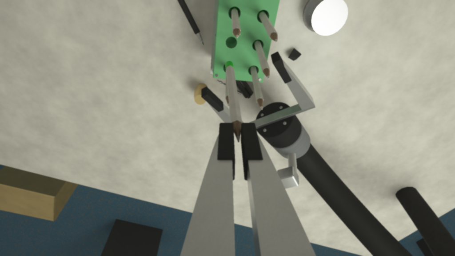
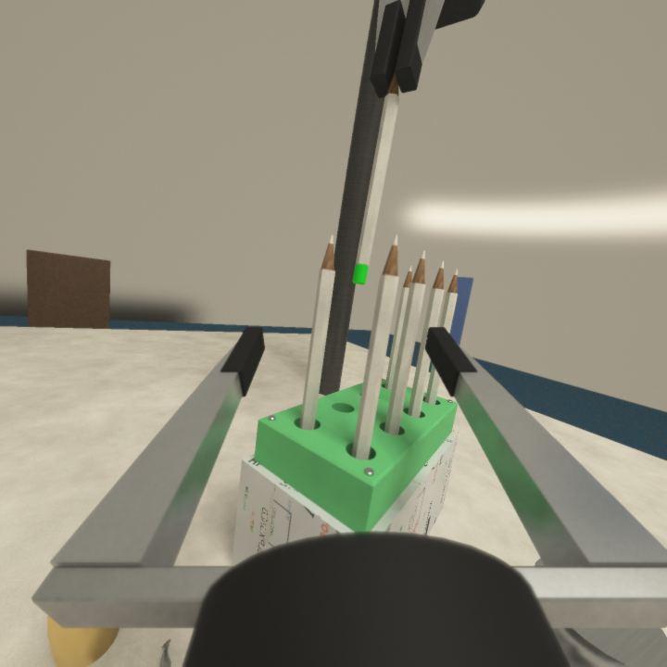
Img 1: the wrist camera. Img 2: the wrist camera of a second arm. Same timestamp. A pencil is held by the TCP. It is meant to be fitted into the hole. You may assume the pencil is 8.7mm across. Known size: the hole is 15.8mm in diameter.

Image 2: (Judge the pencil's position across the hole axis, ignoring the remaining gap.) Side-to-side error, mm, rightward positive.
-2.0 mm

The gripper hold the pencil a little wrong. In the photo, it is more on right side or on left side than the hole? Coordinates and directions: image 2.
Left side

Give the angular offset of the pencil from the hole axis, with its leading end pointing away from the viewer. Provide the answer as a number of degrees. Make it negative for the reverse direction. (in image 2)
2

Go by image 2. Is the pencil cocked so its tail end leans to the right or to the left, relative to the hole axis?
right

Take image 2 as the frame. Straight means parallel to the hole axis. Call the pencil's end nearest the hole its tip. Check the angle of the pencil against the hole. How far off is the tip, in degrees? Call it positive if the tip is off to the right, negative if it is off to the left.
-2°

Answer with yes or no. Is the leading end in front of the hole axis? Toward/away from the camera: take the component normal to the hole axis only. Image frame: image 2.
no

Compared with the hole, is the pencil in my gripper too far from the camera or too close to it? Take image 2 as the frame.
It's too far from the camera.

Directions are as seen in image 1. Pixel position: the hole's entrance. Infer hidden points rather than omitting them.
(231, 42)

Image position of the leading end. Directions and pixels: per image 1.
(229, 64)

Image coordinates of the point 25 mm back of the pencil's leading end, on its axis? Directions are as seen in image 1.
(230, 74)

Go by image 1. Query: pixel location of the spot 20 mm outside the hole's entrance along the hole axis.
(231, 47)

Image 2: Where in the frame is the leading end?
(358, 284)

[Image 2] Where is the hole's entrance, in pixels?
(343, 407)

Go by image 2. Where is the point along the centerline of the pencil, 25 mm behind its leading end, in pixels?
(365, 245)

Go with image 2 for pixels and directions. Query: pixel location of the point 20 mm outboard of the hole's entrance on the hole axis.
(347, 379)

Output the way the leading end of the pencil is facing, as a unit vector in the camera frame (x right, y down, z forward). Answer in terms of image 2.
[-0.16, 0.97, 0.19]

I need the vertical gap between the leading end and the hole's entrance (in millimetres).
85.0

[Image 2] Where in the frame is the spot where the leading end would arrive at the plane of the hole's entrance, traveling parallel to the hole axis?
(340, 404)

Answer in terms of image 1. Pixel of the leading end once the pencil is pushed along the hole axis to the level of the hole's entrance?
(228, 40)
